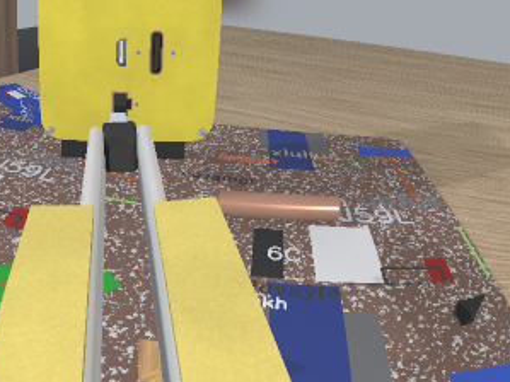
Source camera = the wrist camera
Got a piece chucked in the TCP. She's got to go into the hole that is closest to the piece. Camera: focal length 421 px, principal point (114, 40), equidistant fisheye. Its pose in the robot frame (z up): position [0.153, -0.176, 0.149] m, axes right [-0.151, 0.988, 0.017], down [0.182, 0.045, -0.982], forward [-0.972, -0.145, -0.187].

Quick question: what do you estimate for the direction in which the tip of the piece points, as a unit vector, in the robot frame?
[-0.98, -0.18, 0.00]
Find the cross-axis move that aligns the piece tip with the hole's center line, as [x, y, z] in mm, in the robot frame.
[-0.2, 1.1, -4.5]
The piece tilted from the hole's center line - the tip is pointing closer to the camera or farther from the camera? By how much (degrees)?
0°
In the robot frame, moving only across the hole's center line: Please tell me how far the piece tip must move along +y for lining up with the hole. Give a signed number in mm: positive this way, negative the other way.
1.1
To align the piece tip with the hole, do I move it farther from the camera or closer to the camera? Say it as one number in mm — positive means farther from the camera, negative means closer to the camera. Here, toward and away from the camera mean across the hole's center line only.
4.5
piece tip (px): (118, 125)
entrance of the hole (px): (120, 104)
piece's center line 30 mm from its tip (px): (121, 156)
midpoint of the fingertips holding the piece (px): (120, 153)
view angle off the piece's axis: 22°
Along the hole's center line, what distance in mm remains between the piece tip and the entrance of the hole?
Hard to tell at this size: probably 37 to 60 mm. A closer look would settle it.
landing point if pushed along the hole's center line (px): (118, 95)
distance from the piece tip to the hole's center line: 4.7 mm
